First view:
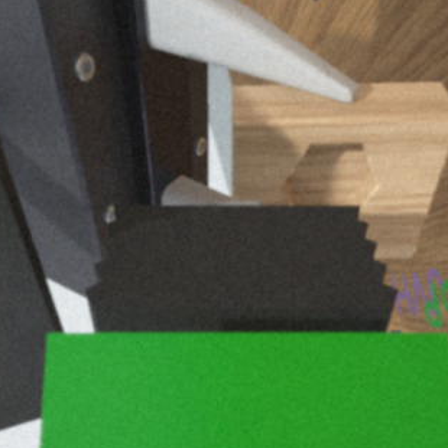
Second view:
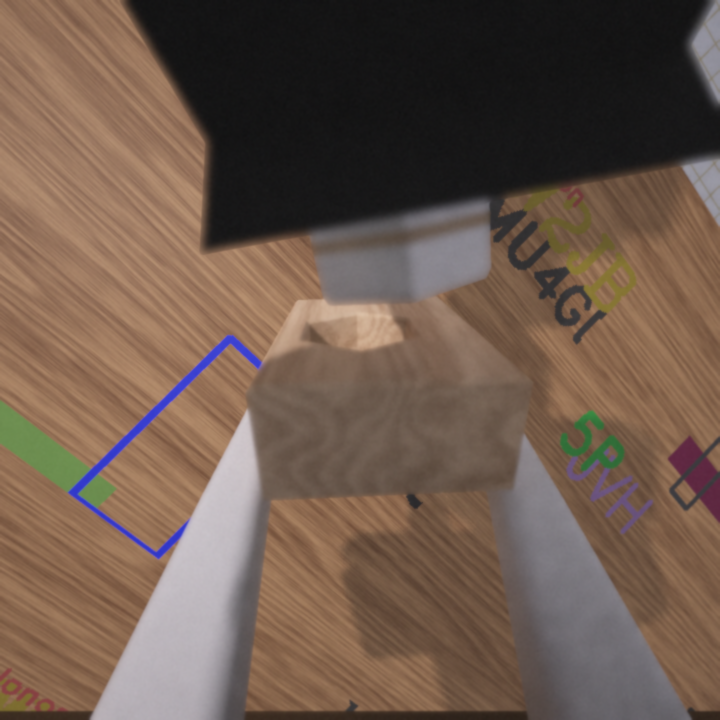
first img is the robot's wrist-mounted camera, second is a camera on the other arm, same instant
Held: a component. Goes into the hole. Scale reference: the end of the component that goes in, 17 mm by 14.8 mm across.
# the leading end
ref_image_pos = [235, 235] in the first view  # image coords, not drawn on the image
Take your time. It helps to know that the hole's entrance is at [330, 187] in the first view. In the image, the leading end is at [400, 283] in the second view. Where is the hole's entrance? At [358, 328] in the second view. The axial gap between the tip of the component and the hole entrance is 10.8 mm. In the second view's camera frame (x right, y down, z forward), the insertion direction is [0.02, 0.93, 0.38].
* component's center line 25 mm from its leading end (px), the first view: [238, 303]
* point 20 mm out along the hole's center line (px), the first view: [344, 245]
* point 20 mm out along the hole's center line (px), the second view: [355, 193]
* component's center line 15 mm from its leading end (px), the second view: [378, 105]
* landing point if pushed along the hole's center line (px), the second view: [398, 381]
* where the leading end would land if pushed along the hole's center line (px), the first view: [234, 205]
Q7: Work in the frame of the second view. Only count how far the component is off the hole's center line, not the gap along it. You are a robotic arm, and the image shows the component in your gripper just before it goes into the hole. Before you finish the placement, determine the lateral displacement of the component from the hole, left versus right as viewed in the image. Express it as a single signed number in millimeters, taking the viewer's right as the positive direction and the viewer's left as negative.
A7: +5 mm
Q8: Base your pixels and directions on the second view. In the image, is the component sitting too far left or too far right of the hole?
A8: Right
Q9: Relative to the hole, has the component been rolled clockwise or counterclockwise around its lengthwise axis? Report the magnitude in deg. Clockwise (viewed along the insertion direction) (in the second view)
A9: 1° clockwise
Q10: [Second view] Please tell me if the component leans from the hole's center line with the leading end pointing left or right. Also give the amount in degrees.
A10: 8° right
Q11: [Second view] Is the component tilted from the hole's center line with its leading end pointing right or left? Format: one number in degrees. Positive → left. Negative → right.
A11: -8
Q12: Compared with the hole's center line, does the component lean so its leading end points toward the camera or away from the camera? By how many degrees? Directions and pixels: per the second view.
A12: 1° away
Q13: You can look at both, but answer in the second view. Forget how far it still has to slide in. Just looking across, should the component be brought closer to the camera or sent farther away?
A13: farther away
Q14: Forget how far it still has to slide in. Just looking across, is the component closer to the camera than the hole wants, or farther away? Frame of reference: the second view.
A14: closer
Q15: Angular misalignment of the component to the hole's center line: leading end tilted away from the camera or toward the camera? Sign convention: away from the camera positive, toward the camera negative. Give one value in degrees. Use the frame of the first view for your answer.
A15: 8
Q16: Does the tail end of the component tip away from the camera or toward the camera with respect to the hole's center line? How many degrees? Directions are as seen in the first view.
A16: 8° toward
